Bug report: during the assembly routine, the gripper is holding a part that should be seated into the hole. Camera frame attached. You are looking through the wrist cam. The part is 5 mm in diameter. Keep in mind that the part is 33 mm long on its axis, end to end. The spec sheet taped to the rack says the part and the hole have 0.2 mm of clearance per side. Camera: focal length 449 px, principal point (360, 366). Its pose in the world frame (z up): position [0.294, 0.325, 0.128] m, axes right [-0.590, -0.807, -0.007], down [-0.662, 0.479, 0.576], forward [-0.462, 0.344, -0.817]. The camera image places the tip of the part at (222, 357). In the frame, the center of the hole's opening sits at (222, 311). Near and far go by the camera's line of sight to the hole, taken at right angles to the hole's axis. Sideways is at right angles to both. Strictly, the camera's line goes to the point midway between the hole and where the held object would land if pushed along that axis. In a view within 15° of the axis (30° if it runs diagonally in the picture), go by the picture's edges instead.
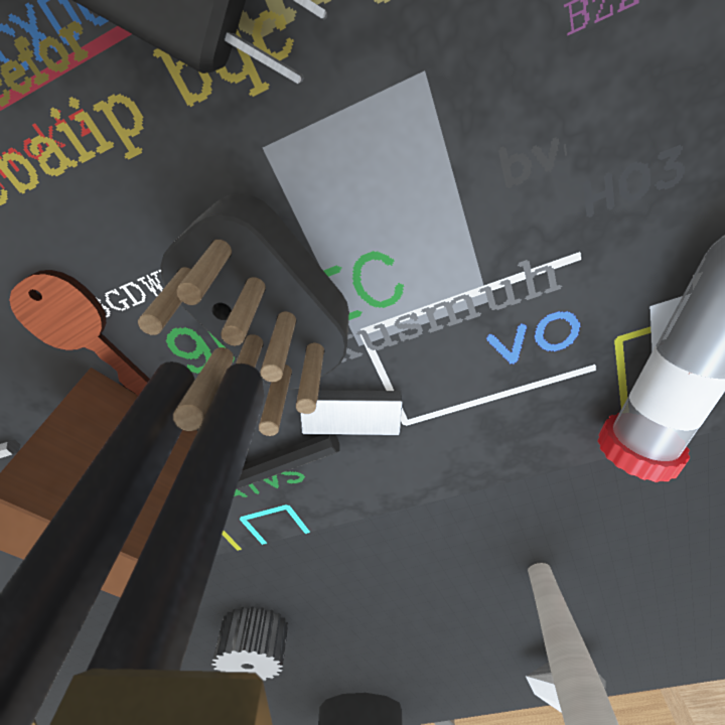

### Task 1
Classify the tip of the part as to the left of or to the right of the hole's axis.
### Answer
Right

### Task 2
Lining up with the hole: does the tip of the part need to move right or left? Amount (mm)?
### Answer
Left, 5 mm

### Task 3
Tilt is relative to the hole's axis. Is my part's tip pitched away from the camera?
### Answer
Yes.

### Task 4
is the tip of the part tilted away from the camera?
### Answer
yes

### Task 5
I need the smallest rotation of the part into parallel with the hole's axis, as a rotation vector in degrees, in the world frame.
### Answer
[-14, -8, 0]

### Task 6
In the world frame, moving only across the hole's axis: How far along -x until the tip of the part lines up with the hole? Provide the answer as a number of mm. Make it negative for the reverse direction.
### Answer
-4

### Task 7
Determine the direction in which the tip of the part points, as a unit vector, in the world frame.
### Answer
[-0.14, 0.25, -0.96]
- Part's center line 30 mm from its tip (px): (192, 411)
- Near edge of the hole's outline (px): (225, 303)
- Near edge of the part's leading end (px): (227, 348)
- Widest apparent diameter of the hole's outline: 21 px
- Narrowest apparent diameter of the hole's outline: 17 px
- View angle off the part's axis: 21°
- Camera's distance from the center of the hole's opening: 12.8 cm
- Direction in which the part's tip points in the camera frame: [-0.11, -0.34, 0.94]
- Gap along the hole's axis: 19 mm
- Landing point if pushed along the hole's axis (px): (240, 318)
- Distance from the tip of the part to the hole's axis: 5 mm
